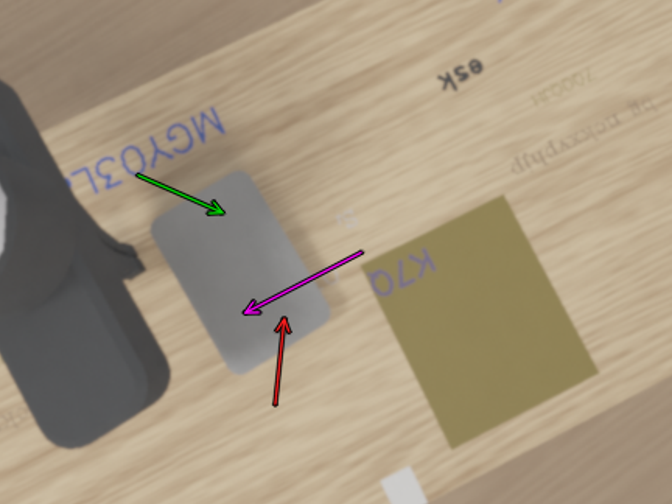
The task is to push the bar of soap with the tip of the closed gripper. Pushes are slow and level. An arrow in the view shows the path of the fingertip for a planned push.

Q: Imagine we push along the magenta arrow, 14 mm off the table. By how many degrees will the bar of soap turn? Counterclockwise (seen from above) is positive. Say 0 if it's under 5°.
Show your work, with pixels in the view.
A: The push goes from (361, 252) to (245, 312).
In the view, it goes mostly left.
The center of mass is at (242, 271).
The push's line passes below the center of mass.
Pushing left, below the center of mass, turns it clockwise.
Answer: -32
